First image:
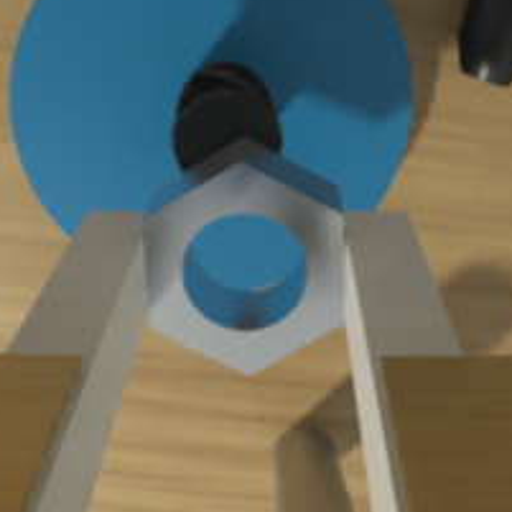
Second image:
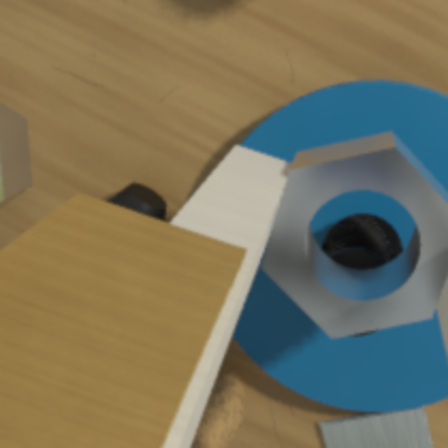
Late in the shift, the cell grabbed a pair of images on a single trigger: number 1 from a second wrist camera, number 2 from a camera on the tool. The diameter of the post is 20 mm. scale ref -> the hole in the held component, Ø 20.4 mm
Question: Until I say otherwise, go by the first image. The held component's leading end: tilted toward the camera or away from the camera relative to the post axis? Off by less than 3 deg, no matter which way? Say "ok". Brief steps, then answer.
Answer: Leading end at [248, 237]
10 mm back along its center line: [246, 257]
If it were straight, that would be at [250, 258]
The difference has a component of 0.4 px toward the camera
At about 5.6 px/mm, that's 0.4 / 5.6 = 0.1 mm
Its rear end leans asin(0.1 / 10) = 1° that way, so its leading end points away from the camera
Answer: ok

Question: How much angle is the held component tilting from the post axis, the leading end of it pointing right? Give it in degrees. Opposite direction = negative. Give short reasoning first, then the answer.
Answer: Leading end at [248, 237]
10 mm back along its center line: [246, 257]
If it were straight, that would be at [250, 258]
The difference has a component of 4.1 px left
At about 5.97 px/mm, that's 4.1 / 5.97 = 0.7 mm
Its rear end leans asin(0.7 / 10) = 4° that way, so its leading end points right
Answer: +4

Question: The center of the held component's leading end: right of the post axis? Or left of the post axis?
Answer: right

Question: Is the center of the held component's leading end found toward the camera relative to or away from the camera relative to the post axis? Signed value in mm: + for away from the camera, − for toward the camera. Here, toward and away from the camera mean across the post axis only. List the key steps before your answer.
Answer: The first image: leading end at [248, 237], post at [227, 144]
The second image: leading end at [362, 220], post at [353, 293]
Let g be the gap along the axis, d the offset away from the first image's camera, and s the offset to the right in the first image
s ≈ 2.2 mm
In the first image it looks 16.6 mm out along the axis: 0.25 g + 0.97 d - 0.03 s = 16.6
In the second image it looks -14.4 mm out along the axis: 0.34 g - 0.94 d - 0.04 s = -14.4
Solving: g = 3.2 mm, d = 16.4 mm
Answer: +16.4
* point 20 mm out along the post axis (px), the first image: [229, 176]
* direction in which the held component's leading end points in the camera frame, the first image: [0.00, -0.33, 0.94]
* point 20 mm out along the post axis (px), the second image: [345, 330]
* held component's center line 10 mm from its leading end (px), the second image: [362, 235]
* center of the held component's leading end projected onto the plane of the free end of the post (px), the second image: [363, 216]
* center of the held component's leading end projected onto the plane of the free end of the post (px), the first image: [247, 231]
